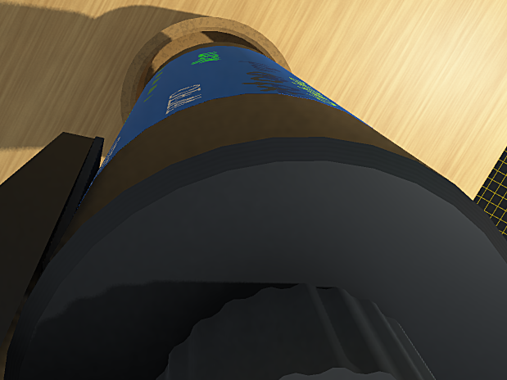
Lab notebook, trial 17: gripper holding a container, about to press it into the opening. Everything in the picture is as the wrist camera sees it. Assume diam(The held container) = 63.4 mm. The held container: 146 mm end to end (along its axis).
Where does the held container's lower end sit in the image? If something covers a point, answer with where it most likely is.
(219, 122)

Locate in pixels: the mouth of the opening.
(210, 106)

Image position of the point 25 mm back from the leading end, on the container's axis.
(223, 140)

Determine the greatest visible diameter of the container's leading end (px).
152 px

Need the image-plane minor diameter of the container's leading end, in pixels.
146 px

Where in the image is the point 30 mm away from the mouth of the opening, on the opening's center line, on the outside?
(210, 119)

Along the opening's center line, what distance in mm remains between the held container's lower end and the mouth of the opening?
Can't tell exactly from nearly end-on: about 33 to 56 mm. A side view would help.

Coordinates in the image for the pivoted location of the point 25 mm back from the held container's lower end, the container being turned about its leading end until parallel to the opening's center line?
(221, 138)

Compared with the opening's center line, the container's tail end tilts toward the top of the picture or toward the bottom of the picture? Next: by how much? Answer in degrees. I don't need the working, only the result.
down, 2°

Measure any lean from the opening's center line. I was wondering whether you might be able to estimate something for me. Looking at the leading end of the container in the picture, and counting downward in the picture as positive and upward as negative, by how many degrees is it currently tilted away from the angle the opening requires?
-2°

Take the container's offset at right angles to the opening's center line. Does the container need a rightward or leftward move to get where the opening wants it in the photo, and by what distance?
Leftward, 3.3 mm

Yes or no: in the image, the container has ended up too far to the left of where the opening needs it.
No

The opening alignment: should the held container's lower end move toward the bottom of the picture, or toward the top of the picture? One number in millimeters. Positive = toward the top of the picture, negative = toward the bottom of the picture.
-1.2

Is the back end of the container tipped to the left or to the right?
right

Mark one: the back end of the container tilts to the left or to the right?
right
